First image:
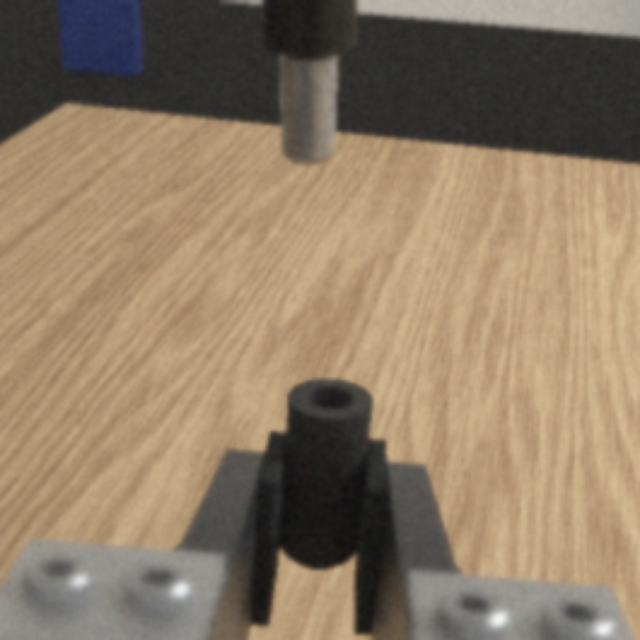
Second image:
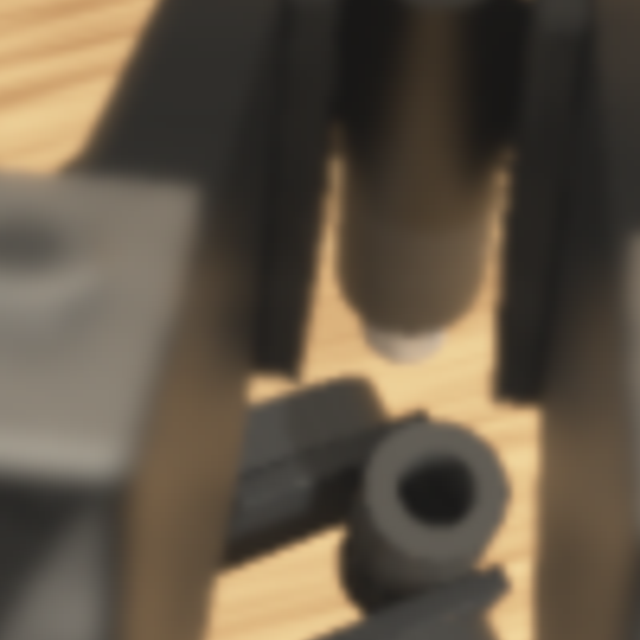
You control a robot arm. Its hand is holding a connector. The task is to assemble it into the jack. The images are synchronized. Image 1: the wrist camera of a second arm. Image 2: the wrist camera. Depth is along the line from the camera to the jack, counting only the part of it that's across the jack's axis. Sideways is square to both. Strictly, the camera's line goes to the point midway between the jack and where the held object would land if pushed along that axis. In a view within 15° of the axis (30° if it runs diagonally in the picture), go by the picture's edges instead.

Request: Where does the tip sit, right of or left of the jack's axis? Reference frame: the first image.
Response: left

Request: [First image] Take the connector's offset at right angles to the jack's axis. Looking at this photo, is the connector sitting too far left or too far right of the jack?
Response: It's sitting too far left.

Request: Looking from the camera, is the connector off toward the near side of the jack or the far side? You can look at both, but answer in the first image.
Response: Near side

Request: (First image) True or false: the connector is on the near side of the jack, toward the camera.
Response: True

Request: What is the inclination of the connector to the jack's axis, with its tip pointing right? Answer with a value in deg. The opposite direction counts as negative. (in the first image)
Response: 3
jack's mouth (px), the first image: (330, 398)
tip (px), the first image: (307, 158)
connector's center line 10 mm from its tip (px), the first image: (308, 54)
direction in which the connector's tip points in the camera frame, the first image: [0.01, 0.75, 0.66]
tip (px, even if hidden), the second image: (403, 327)
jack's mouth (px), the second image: (437, 489)
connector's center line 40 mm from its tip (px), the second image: (431, 60)
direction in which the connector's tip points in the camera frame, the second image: [0.04, 0.37, 0.93]
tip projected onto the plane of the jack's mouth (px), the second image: (355, 458)
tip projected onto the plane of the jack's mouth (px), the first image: (292, 412)
